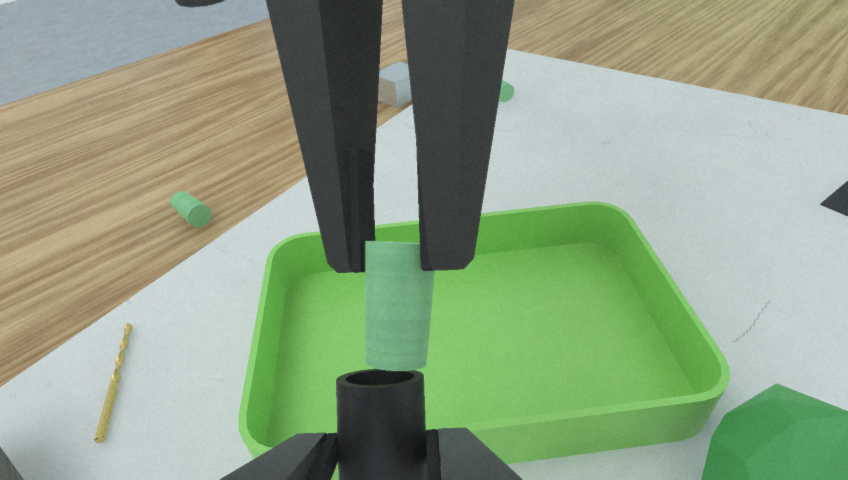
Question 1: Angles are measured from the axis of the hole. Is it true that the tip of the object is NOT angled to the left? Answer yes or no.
no

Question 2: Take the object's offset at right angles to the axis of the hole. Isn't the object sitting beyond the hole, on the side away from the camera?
No

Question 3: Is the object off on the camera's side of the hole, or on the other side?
the camera's side

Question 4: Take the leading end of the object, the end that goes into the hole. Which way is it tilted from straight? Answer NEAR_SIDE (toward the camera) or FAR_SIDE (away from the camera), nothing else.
FAR_SIDE

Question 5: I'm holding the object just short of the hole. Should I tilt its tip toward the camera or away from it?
Toward the camera.

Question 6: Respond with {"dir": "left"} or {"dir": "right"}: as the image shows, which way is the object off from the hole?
{"dir": "right"}
